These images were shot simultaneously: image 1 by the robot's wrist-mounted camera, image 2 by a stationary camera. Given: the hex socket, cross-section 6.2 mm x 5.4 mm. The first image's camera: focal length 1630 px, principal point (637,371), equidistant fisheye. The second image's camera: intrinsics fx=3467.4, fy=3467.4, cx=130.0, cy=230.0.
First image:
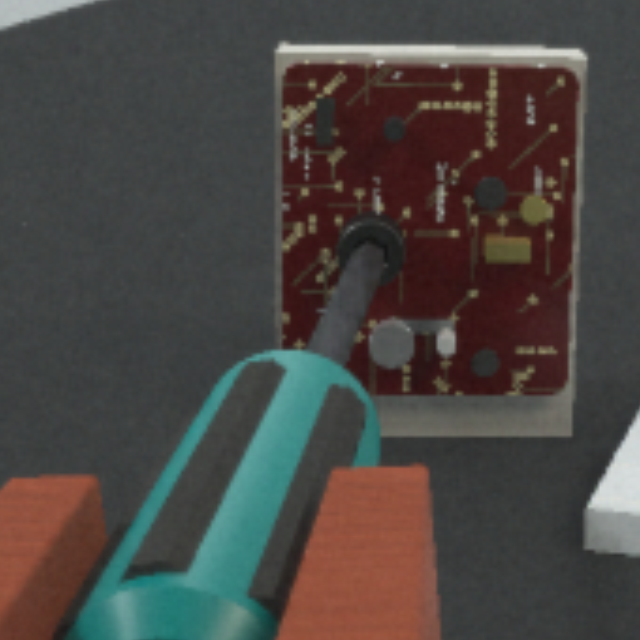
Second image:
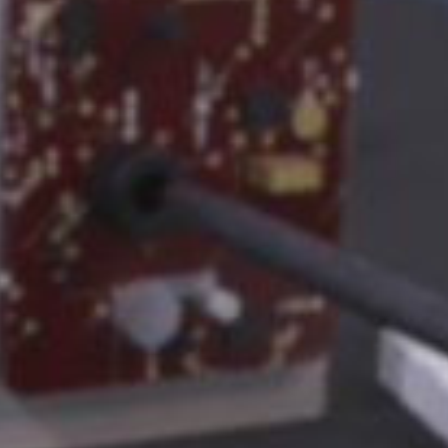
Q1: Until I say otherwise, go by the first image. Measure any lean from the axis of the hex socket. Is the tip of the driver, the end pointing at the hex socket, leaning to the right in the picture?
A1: Yes

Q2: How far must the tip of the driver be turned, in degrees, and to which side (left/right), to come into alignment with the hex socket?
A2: 5.0 degrees, left

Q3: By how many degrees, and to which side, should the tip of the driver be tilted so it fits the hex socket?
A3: 5.0° to the left
